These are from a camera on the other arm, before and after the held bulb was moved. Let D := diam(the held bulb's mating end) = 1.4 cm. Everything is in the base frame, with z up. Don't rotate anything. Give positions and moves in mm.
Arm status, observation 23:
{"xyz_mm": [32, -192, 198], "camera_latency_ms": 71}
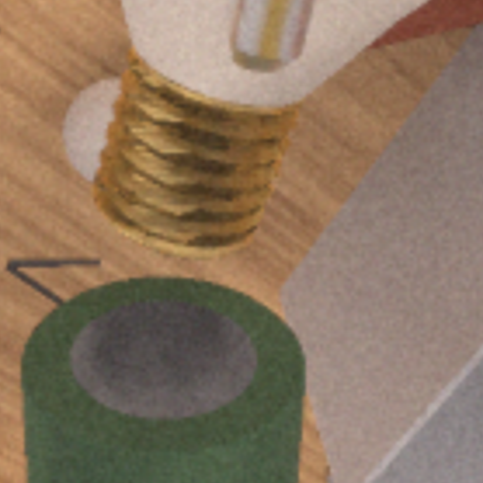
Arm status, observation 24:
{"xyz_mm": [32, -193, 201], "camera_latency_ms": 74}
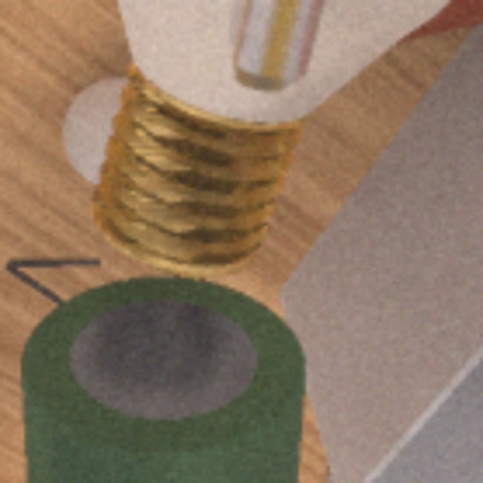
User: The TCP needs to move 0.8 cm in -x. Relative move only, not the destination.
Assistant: [-8, 0, 0]
